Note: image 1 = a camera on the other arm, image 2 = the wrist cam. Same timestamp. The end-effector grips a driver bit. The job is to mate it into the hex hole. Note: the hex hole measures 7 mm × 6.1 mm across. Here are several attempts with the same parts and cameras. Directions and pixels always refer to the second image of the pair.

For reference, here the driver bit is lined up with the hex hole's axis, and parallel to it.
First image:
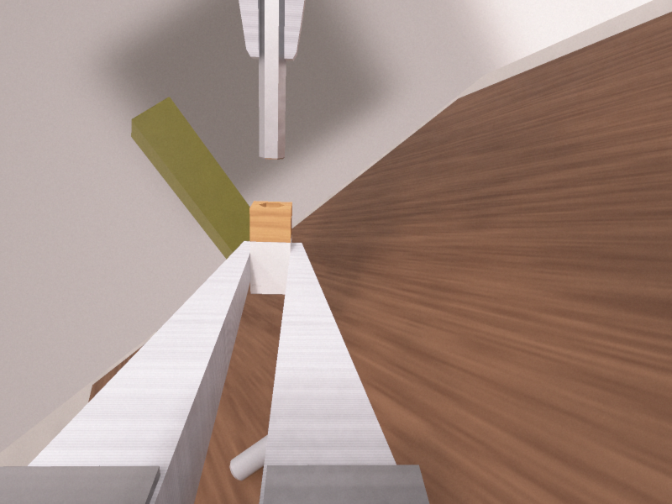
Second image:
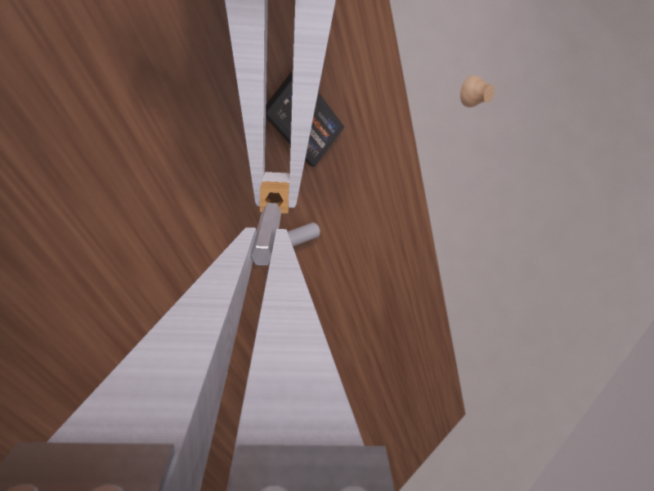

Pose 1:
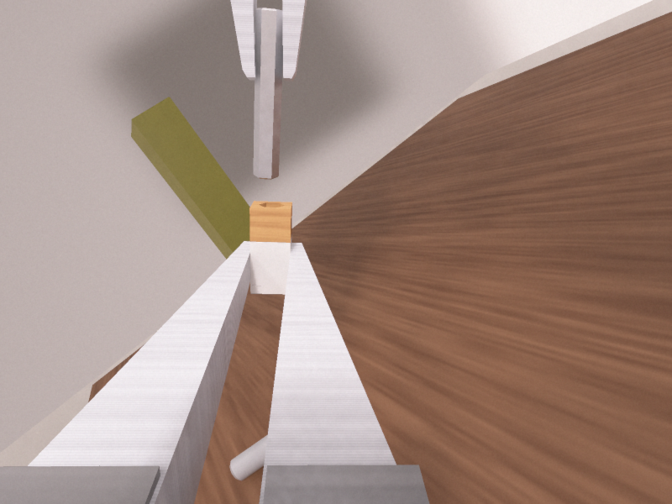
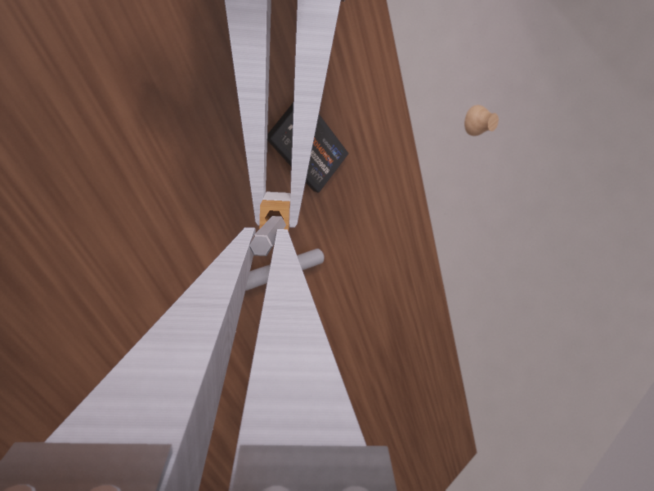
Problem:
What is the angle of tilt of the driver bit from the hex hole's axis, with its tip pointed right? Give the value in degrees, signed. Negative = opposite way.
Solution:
3.9
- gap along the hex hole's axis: 0.008 m

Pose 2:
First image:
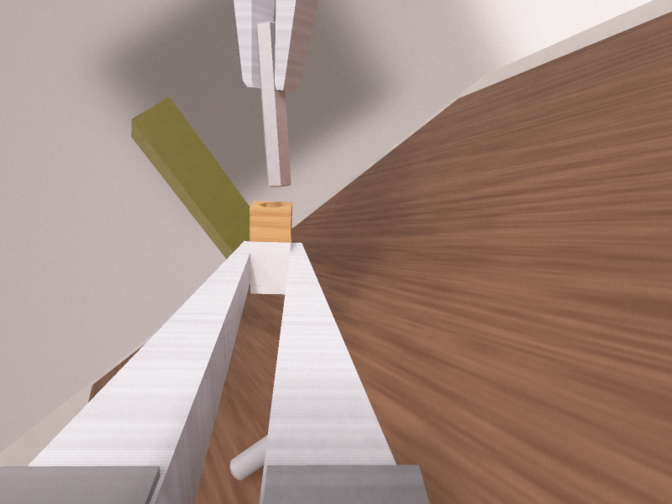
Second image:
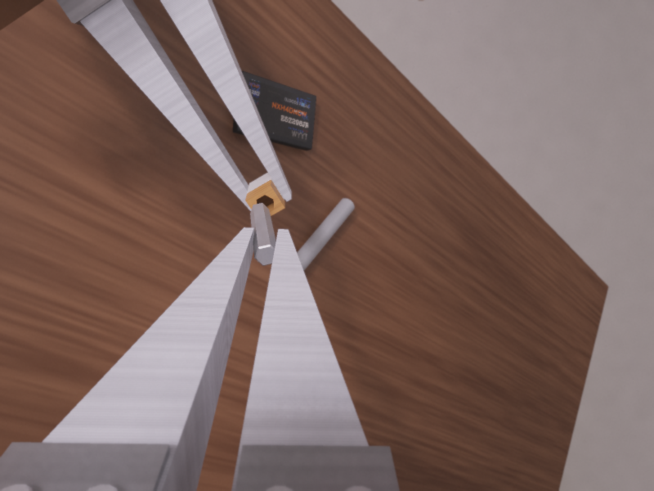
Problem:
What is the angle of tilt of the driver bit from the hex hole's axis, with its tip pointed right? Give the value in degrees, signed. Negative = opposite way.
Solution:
-5.0
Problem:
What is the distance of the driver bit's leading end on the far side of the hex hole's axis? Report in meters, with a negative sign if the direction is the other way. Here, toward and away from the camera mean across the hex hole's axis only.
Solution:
0.001
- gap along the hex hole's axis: 0.005 m

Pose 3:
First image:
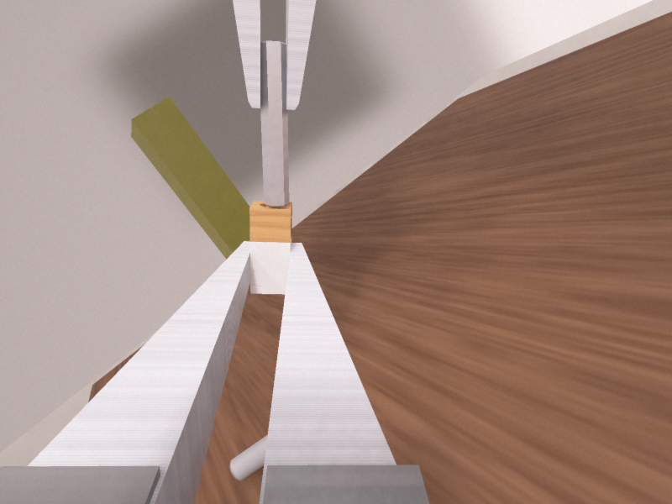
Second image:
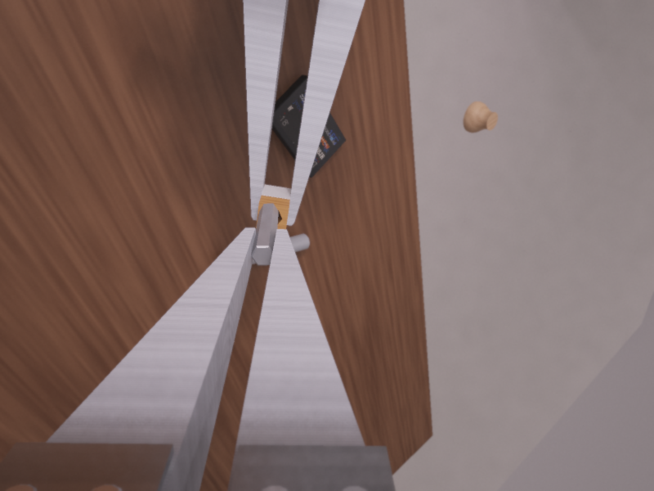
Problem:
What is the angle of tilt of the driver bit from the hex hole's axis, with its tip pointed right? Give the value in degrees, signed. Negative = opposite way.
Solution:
-1.9
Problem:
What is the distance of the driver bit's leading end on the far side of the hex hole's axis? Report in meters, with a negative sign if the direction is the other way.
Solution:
-0.002
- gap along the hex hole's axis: 0.001 m

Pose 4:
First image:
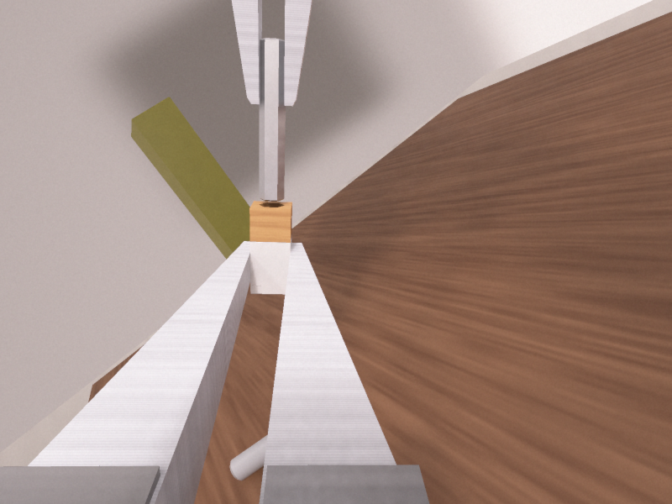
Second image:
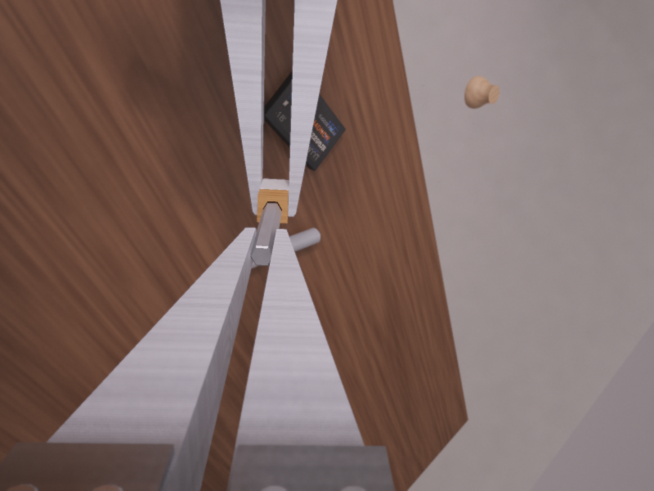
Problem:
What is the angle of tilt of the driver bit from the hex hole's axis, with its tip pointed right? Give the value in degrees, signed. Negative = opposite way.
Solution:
0.2
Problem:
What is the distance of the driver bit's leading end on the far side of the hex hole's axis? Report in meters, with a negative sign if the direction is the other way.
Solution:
0.000
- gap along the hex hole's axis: 0.001 m

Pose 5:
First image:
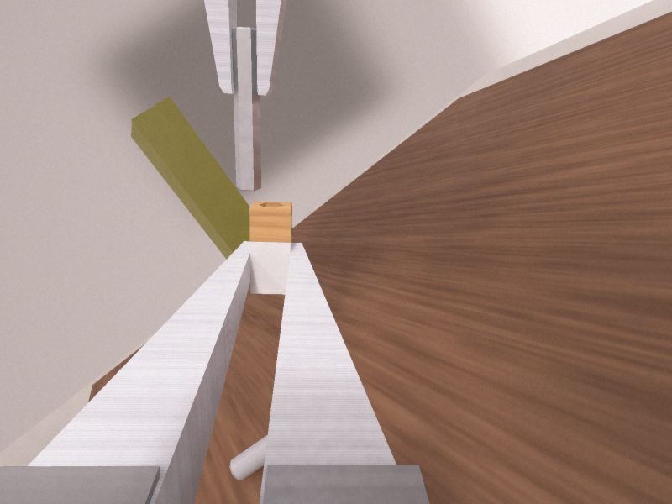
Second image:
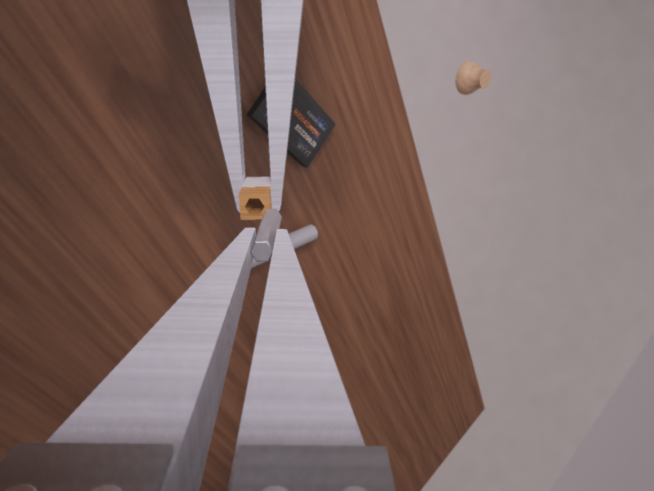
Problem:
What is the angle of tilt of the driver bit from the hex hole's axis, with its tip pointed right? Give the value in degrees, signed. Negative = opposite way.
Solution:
1.5
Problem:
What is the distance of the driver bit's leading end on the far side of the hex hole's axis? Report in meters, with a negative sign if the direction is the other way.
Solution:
0.001
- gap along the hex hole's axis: 0.004 m
